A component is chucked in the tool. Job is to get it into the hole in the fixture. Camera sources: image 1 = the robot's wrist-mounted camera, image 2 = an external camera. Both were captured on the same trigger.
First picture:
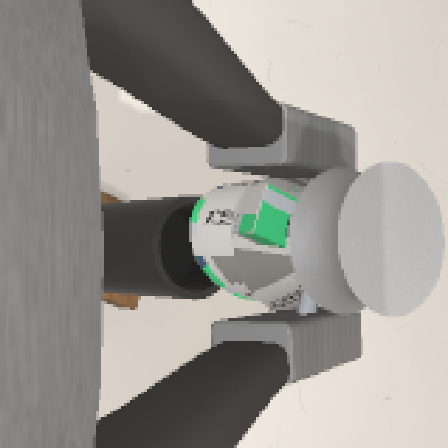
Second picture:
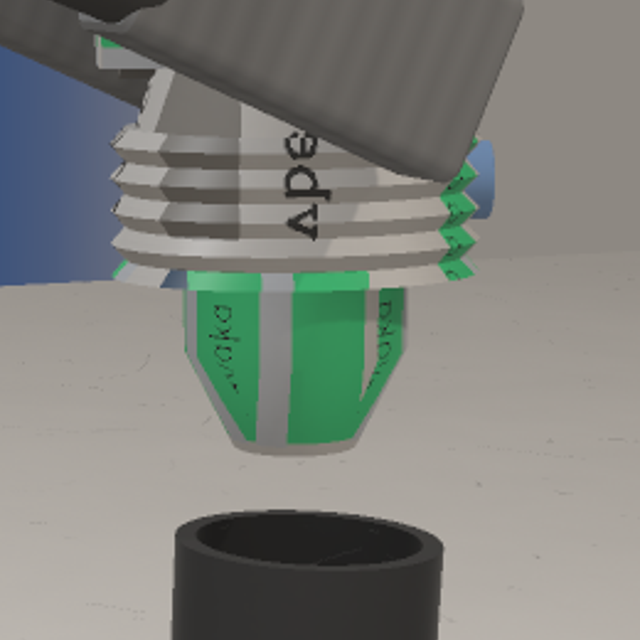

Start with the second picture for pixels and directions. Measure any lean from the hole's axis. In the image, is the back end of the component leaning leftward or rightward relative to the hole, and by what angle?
Leftward, 3°
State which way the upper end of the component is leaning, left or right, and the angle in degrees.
Left, 3 degrees
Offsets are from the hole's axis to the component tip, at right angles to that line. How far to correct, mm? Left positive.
-2 mm
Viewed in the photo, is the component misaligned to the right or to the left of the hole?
Left
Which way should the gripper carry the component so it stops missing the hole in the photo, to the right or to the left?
It should carry it to the right.
